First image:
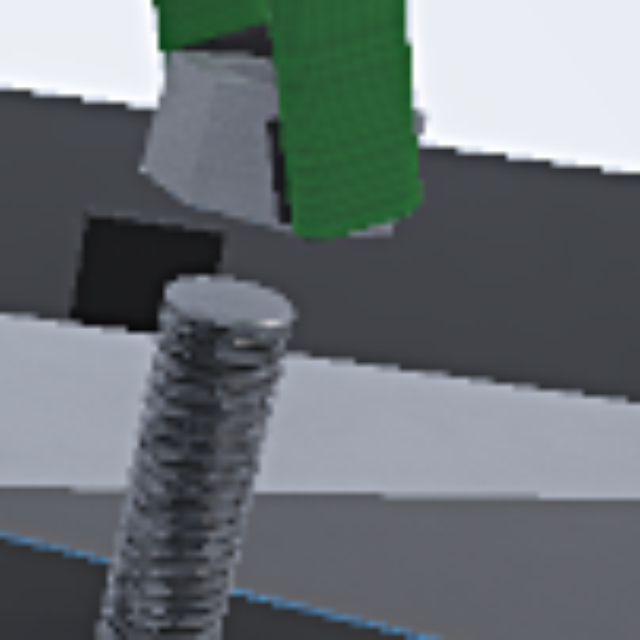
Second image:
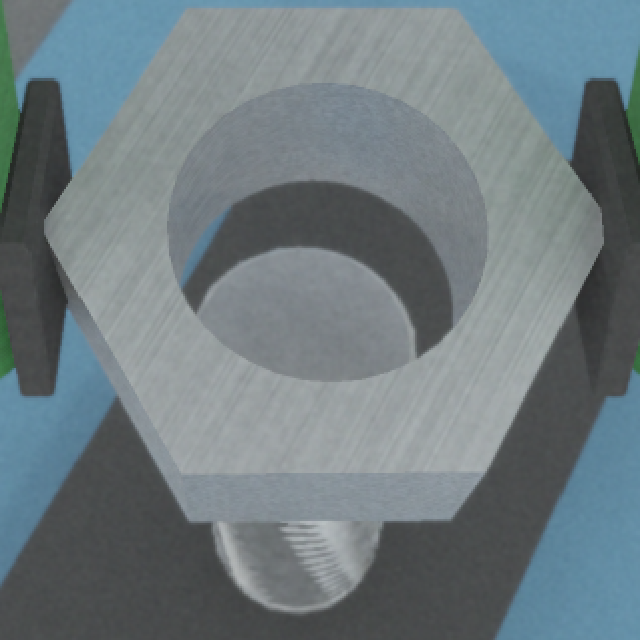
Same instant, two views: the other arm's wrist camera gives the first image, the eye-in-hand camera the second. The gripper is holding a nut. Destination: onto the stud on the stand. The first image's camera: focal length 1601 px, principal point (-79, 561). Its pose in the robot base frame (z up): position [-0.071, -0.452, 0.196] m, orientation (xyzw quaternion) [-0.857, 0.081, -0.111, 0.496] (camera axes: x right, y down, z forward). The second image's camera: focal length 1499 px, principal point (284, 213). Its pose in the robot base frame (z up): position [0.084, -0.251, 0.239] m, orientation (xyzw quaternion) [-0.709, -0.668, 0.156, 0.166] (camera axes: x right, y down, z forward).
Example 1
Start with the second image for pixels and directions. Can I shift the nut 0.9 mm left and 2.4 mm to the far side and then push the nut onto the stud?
No. Swing the nut's rear end 5° to the far side, pivoting on its leading end. Then make that move, and slide it straight on.
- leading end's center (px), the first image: (264, 201)
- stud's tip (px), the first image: (230, 298)
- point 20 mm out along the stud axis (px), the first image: (258, 163)
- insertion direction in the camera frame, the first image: [-0.11, 0.87, 0.48]
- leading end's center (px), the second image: (315, 307)
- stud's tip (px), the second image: (302, 347)
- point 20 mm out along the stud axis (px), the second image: (305, 246)
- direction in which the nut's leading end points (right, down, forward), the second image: [-0.03, 0.37, 0.93]
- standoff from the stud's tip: 14.4 mm
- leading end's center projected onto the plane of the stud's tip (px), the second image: (312, 374)
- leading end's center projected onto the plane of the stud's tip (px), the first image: (243, 296)

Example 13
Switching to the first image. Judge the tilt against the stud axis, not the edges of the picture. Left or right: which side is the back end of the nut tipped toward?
Right
